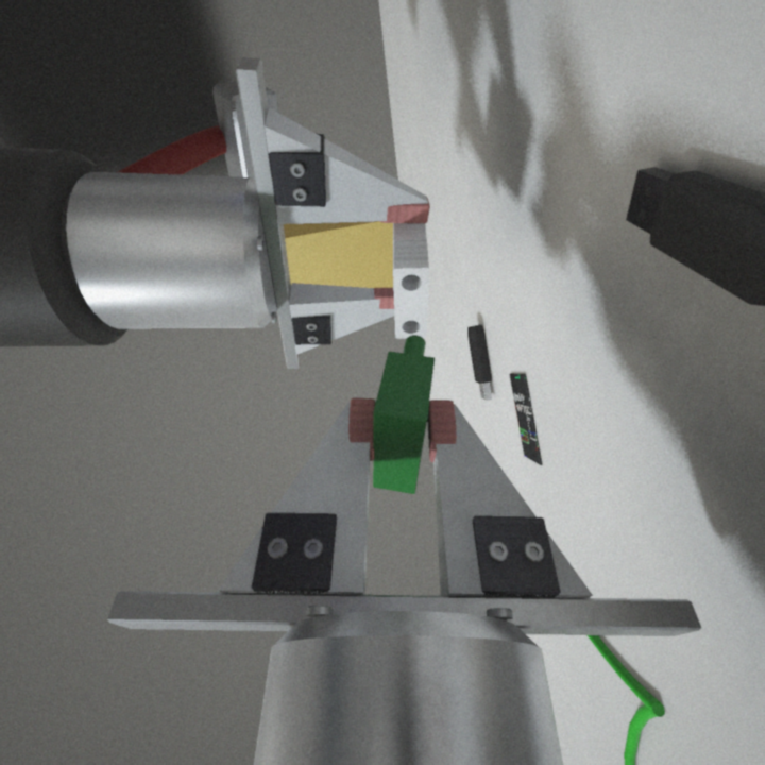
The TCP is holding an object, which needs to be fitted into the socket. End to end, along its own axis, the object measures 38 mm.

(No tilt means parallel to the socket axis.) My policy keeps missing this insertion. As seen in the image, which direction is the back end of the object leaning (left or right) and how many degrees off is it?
Left, 9 degrees

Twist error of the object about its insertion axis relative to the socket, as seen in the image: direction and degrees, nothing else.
clockwise 3°

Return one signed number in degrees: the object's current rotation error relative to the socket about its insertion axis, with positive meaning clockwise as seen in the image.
3

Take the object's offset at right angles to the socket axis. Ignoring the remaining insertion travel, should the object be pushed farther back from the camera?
No.

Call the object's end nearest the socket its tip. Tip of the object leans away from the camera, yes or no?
Yes

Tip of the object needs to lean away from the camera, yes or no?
No

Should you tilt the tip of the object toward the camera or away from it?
toward
